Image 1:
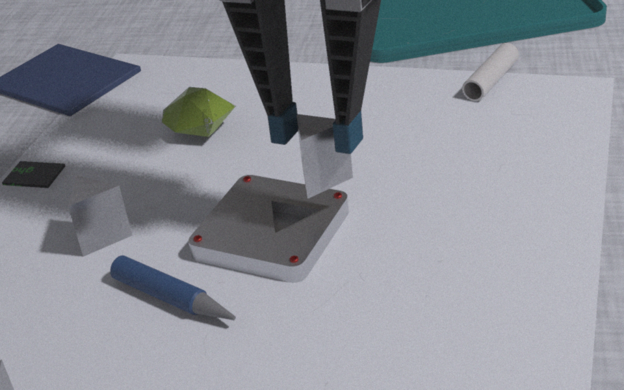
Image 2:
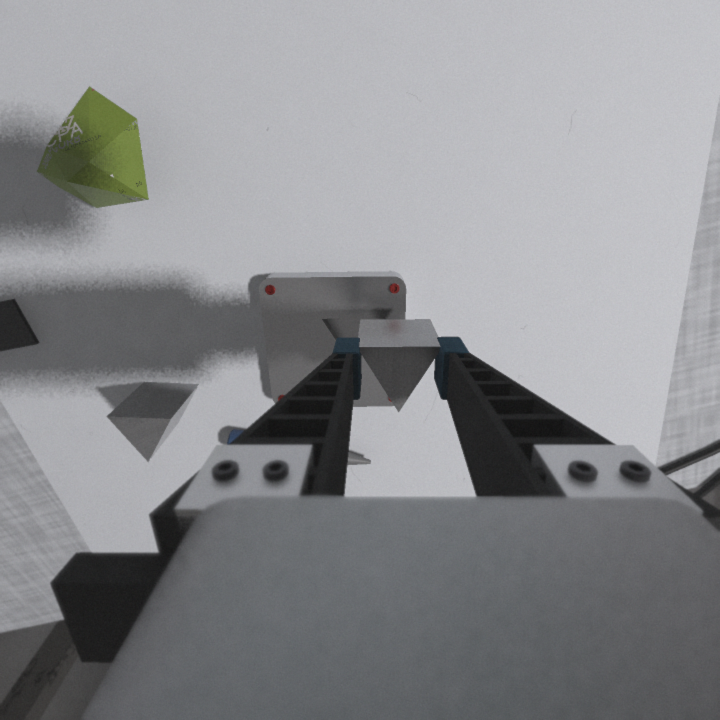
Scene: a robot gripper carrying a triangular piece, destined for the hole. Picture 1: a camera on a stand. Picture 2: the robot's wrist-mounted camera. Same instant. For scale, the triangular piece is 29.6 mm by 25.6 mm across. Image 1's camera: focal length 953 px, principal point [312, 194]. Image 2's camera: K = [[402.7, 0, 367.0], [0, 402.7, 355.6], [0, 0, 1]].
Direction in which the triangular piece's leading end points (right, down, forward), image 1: [0.10, 0.84, 0.53]
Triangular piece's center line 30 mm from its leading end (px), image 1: [315, 132]

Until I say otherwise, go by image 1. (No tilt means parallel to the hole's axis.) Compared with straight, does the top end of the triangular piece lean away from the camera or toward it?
away

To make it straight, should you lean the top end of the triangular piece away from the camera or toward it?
toward
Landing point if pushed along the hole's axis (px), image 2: [392, 322]
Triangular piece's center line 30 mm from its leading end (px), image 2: [398, 364]
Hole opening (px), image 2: [353, 335]
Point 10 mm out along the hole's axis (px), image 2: [352, 343]
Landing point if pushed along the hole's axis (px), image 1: [324, 213]

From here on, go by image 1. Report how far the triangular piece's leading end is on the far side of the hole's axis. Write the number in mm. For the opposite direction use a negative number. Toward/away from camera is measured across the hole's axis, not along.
-3.4

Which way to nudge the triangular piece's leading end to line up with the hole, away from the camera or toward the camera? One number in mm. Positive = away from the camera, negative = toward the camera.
3.4
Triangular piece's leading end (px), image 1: [321, 181]
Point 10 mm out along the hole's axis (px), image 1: [286, 199]
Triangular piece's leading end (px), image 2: [395, 338]
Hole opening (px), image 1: [288, 214]
